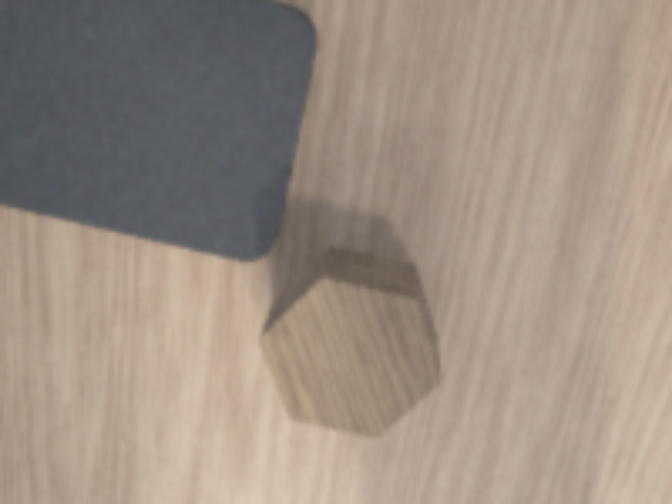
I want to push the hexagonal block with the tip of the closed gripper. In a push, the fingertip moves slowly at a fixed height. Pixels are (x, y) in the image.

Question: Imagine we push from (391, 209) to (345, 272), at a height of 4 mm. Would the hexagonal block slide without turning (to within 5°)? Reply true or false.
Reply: false
